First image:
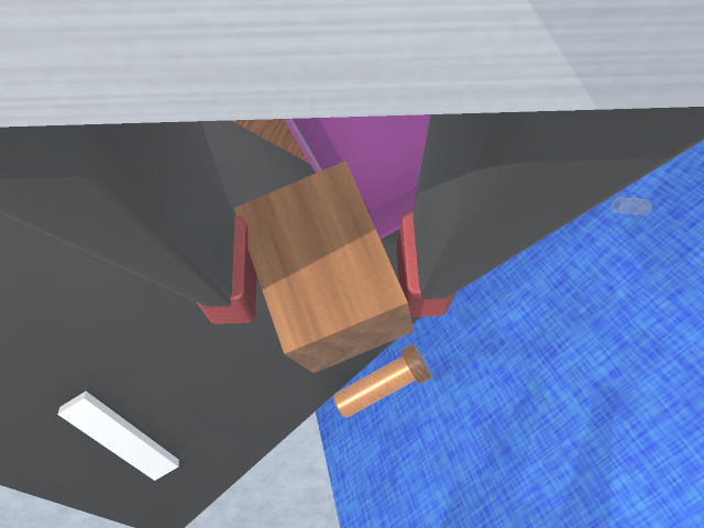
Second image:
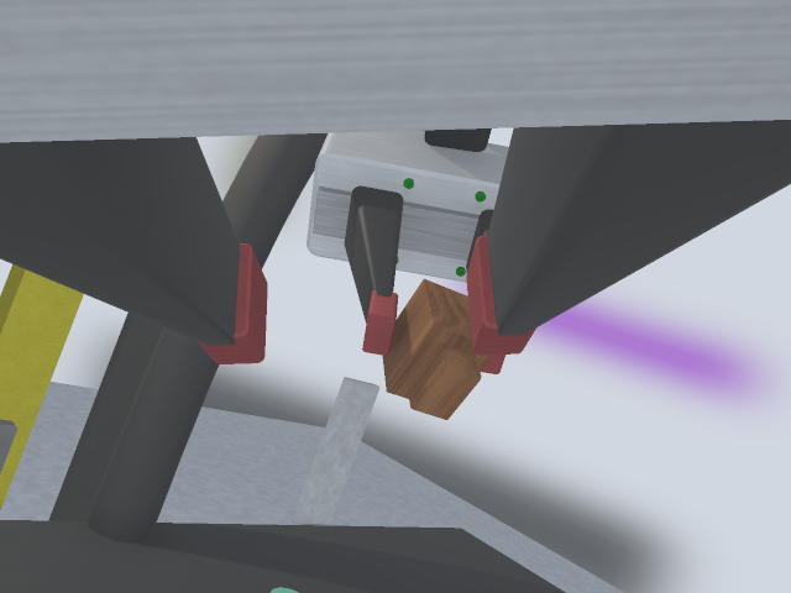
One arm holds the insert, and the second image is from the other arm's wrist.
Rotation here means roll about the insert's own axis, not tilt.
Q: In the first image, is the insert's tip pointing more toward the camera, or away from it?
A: Away

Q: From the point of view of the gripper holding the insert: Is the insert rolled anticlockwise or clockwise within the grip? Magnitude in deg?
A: Anticlockwise, 19°

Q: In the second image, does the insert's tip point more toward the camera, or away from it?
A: Toward
